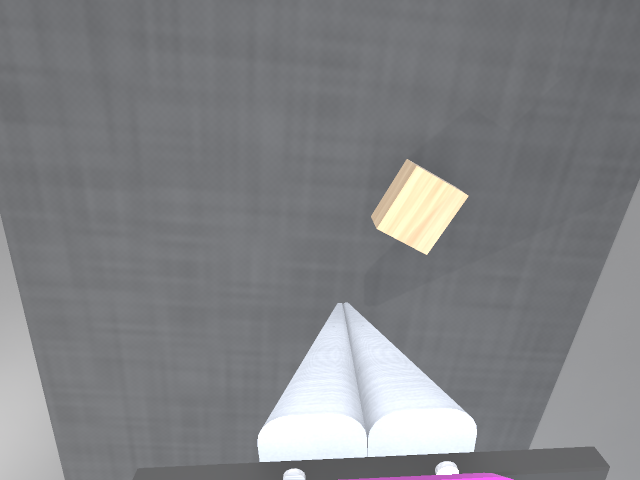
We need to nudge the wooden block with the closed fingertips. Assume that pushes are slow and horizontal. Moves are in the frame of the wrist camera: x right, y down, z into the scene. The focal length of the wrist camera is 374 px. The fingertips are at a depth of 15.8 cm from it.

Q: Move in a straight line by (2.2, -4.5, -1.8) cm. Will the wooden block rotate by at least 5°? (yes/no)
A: yes
